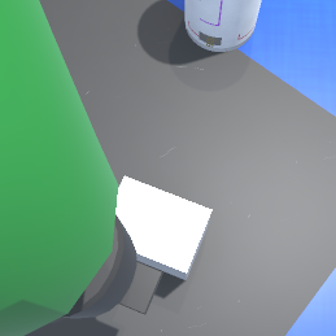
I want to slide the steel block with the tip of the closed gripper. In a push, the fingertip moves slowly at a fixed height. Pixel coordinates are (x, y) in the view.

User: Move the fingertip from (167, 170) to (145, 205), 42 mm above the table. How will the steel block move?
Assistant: It slides, and turns counterclockwise by about 10° (seen from above).
